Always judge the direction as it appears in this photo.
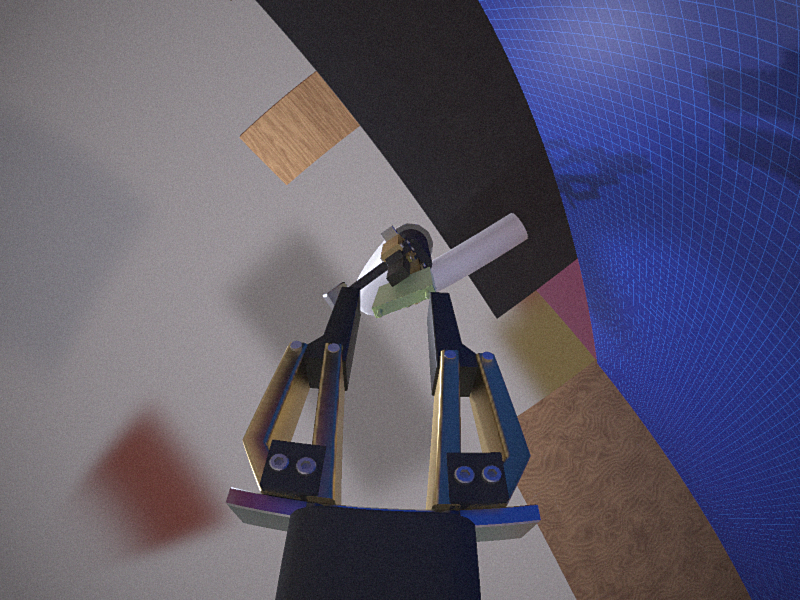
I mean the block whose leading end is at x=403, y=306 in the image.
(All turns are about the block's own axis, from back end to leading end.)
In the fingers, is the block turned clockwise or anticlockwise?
clockwise
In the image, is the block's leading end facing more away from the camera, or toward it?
toward
